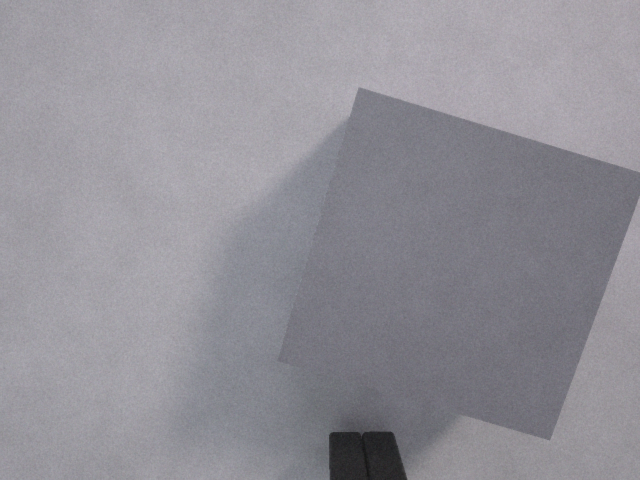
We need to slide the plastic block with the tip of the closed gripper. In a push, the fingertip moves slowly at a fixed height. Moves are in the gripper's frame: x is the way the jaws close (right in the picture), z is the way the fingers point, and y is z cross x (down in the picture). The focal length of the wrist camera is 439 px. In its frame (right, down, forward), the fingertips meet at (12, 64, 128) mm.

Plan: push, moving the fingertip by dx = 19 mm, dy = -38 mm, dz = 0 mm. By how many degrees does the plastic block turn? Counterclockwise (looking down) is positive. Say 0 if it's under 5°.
14
